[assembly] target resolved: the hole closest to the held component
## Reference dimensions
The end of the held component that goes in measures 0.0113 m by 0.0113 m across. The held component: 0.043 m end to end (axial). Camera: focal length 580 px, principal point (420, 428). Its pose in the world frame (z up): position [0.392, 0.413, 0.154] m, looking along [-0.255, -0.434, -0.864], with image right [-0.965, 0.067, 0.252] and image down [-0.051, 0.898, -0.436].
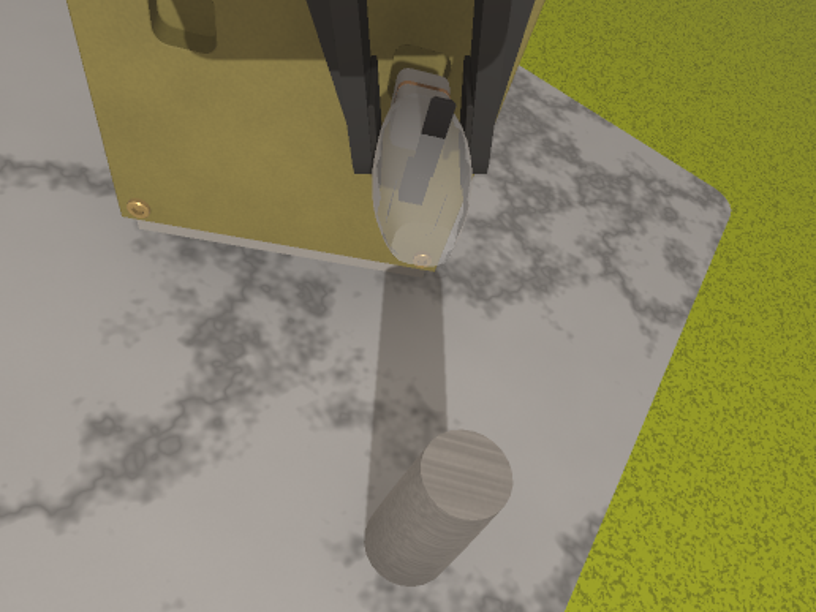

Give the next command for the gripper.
It's lined up and straight, so slide it straight in.
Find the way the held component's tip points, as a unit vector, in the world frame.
[-0.05, -1.00, 0.00]
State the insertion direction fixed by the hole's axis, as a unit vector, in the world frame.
[-0.06, -1.00, 0.00]
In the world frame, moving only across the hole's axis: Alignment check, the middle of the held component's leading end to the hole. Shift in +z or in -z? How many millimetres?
-z, 0.1 mm
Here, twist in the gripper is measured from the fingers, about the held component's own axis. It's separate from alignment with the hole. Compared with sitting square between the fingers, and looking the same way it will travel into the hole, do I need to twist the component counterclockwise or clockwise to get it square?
counterclockwise
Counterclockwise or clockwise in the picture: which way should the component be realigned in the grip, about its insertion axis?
counterclockwise
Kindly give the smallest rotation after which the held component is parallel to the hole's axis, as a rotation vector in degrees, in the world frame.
[0, 0, -1]
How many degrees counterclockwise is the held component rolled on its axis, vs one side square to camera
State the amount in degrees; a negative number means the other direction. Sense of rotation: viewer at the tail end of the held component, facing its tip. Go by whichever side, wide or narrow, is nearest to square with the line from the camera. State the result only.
-16
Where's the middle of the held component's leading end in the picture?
(419, 96)
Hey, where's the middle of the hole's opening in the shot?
(418, 78)
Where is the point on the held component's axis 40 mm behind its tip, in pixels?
(422, 234)
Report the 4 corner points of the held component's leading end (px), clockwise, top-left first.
(400, 66), (450, 78), (436, 123), (389, 113)
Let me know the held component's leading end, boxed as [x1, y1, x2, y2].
[389, 66, 450, 123]
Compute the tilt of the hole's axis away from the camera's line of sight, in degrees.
32°
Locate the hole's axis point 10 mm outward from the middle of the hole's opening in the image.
(419, 107)
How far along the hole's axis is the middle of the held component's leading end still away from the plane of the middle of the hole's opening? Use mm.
6.2 mm
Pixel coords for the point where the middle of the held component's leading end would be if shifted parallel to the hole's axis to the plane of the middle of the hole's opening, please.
(419, 78)
